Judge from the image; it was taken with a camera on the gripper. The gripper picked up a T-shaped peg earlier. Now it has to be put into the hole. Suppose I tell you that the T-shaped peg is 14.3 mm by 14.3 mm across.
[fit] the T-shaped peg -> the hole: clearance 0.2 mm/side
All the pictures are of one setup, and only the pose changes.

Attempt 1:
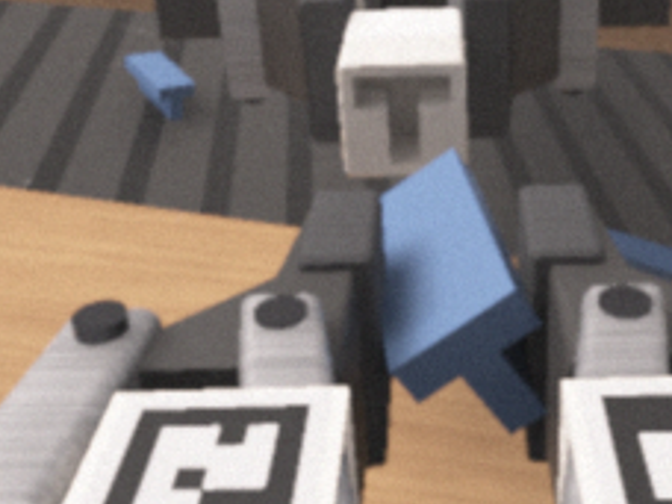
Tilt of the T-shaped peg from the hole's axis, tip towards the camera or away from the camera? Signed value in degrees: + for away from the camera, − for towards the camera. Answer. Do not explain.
3
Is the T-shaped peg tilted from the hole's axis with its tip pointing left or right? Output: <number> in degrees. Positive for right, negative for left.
-9
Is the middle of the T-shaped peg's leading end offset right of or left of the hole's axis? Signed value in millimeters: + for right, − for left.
5
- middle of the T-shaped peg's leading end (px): [437, 219]
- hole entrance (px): [403, 120]

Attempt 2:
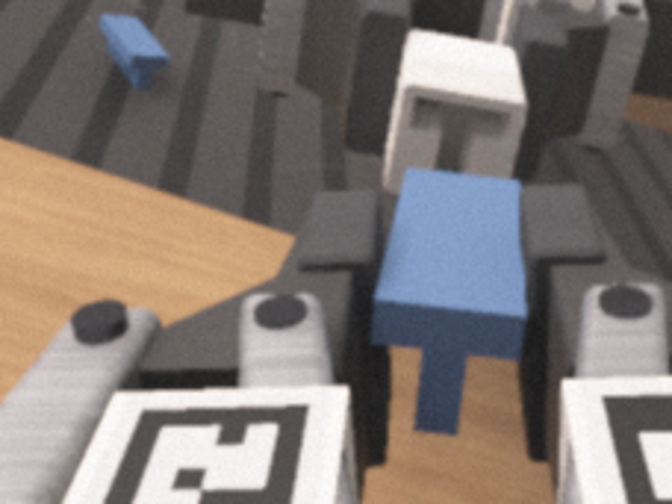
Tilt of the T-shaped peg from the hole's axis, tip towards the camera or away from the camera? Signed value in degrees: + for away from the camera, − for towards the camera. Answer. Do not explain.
4
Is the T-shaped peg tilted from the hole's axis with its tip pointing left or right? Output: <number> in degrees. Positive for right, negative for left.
3
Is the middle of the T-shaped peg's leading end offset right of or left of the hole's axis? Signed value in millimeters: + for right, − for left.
0
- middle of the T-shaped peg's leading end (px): [457, 225]
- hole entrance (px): [454, 148]

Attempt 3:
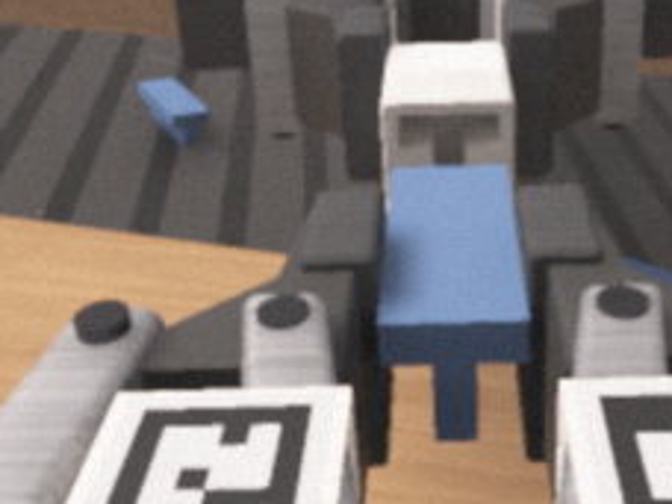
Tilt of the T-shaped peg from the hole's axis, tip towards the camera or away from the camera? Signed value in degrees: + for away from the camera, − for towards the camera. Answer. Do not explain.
0
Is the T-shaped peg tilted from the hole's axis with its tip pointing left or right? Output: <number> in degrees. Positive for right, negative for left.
0
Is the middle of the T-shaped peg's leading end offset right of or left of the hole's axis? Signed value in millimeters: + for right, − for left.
0
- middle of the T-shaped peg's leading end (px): [450, 216]
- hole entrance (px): [449, 161]

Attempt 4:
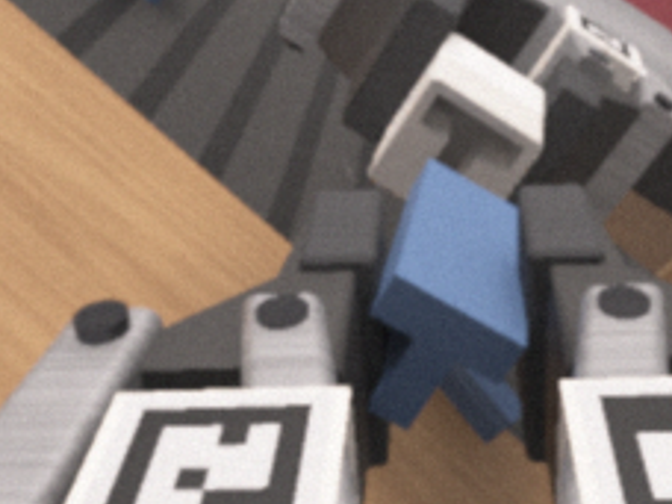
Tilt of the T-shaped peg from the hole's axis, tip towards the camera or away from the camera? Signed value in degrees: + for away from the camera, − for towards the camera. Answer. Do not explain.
3
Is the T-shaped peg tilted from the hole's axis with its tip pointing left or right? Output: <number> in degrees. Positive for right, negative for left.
-1
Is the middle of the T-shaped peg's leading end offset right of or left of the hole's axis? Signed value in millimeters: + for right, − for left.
2
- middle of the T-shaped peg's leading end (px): [450, 230]
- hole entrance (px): [453, 160]

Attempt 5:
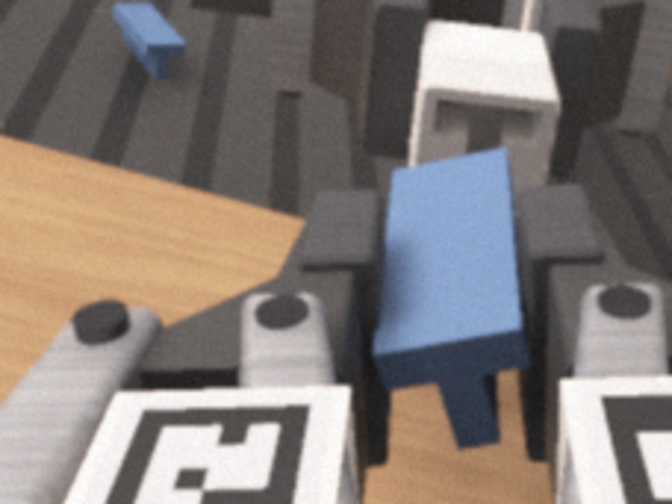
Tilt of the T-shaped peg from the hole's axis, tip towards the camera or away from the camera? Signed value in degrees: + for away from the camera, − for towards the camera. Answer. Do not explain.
-3
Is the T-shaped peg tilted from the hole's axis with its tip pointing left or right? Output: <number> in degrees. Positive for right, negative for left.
1
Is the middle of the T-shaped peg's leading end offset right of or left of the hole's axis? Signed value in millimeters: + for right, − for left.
-3
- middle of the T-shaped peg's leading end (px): [462, 206]
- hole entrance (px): [482, 153]

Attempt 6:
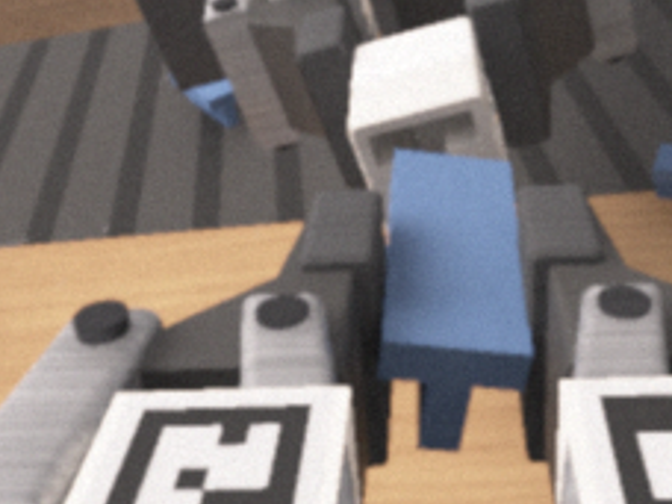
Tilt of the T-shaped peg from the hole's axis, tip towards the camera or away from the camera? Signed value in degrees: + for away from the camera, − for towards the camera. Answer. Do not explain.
0
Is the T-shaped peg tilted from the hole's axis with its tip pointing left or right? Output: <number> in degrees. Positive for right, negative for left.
2
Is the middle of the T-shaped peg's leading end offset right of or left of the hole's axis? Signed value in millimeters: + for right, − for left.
1
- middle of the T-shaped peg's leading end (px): [445, 202]
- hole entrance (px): [433, 167]

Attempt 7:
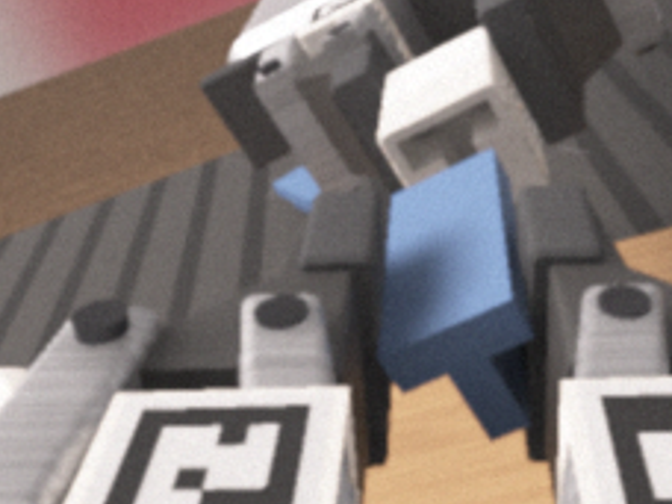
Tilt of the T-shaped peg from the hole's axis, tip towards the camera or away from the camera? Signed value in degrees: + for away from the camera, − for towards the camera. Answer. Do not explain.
0
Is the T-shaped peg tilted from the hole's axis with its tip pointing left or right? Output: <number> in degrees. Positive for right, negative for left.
0
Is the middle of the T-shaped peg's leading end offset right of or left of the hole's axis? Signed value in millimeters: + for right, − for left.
0
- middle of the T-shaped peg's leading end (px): [467, 216]
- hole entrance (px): [464, 162]

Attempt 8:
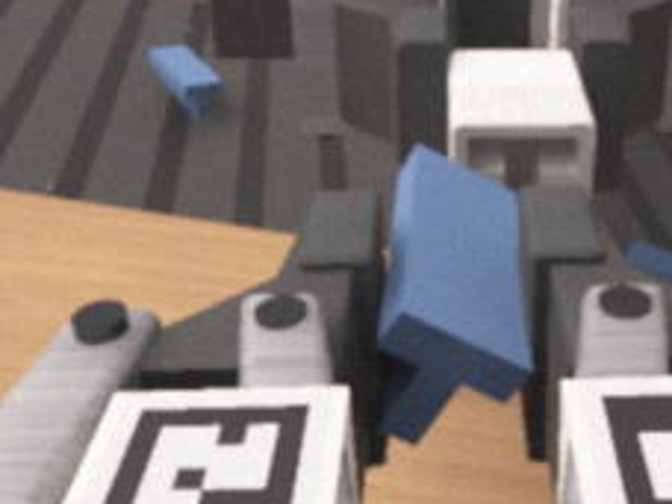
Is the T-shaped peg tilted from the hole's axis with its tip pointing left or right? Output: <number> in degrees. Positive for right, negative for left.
2
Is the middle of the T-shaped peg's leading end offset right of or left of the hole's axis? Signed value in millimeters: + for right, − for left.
-11
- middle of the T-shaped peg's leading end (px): [440, 211]
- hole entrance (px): [521, 185]
